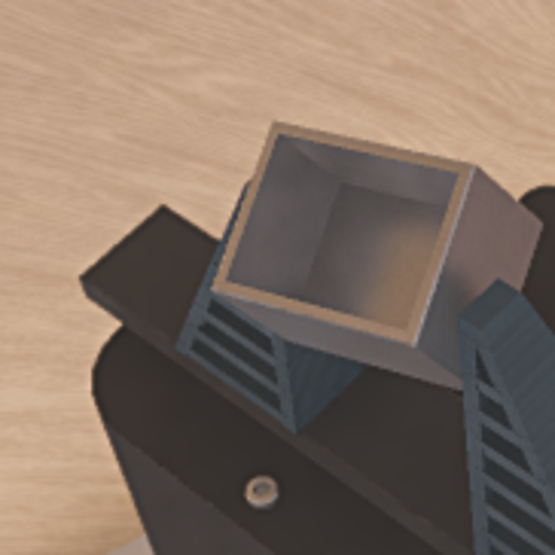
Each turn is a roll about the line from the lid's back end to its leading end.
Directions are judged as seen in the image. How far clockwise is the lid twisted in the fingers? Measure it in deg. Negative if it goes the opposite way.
-16
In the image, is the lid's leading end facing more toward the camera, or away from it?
toward
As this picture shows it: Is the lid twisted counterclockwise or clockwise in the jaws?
counterclockwise
